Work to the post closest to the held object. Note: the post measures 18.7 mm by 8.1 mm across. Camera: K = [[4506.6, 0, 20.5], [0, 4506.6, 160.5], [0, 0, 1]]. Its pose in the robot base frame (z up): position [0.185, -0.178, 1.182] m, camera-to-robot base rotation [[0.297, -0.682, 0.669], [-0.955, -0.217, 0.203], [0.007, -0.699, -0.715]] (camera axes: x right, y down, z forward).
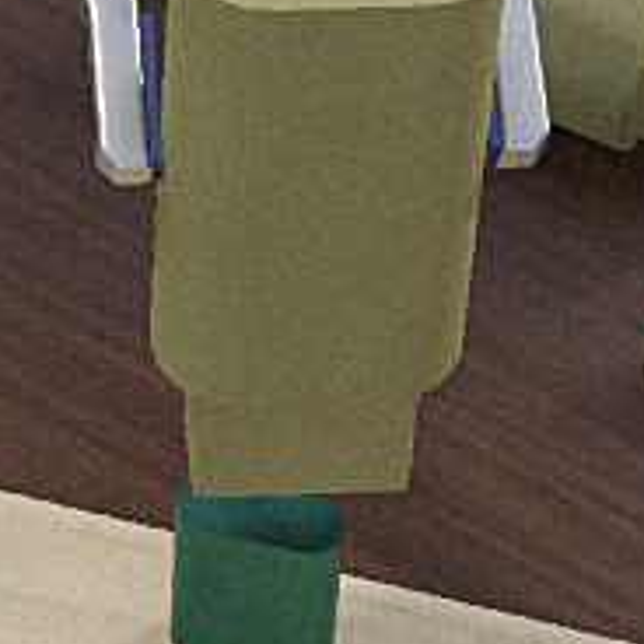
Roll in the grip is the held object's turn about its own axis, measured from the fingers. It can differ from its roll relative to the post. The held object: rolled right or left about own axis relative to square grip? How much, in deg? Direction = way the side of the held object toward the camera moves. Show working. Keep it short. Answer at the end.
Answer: Across its lower end, its midline runs from [188, 457] to [401, 449]
Square in the fingers, that would run from [188, 457] to [401, 449]
So it's rolled about 0°
Answer: 0 degrees

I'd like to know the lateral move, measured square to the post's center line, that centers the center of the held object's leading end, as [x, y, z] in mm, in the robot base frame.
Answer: [-0.4, 3.3, 0.0]

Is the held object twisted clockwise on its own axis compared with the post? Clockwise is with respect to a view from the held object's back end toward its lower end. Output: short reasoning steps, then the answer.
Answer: Across its lower end, its midline runs from [188, 457] to [401, 449]
Matched to the post, that would run from [191, 428] to [399, 478]
So it's rolled about 21° counterclockwise
Answer: no

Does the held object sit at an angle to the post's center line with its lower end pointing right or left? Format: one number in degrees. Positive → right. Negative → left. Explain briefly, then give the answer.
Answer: Lower end at [295, 453]
50 mm back along its center line: [325, 109]
If it were straight, that would be at [320, 122]
The difference has a component of 4.0 px right
At about 10.15 px/mm, that's 4.0 / 10.15 = 0.4 mm
Its back end leans asin(0.4 / 50) = 0° that way
Answer: 0

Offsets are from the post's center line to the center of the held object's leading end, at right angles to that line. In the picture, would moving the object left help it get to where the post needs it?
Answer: Yes

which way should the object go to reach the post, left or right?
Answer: left

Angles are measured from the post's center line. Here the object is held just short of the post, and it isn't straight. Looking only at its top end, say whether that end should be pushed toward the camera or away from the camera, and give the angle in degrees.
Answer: Toward the camera, 2°

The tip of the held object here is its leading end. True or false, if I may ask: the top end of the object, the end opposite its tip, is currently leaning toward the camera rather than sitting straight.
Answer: False

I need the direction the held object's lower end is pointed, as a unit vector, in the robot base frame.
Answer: [-0.04, 0.00, -1.00]

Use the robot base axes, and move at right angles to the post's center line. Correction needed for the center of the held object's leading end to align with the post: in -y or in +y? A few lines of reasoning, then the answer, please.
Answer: Move right ≈ -3.3 mm, along [0.20, -0.98, 0.00]
Move away from the camera ≈ 0.3 mm, along [0.98, 0.20, 0.00]
y: -3.3 × -0.98 + 0.3 × 0.2 = 3.3 mm
Answer: +y

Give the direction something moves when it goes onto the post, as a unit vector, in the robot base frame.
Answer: [0.00, 0.00, -1.00]

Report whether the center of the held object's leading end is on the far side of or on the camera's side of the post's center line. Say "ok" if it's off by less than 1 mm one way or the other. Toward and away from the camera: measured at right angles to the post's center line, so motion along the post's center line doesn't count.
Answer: ok

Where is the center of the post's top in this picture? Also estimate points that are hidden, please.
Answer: [260, 513]

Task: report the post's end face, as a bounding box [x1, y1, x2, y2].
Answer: [175, 473, 345, 553]

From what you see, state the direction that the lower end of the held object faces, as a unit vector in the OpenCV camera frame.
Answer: [-0.02, 0.72, 0.69]

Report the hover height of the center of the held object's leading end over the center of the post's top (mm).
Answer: 10.7

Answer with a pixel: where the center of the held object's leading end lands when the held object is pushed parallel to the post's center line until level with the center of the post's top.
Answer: [290, 517]

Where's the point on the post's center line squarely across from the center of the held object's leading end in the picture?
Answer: [264, 449]
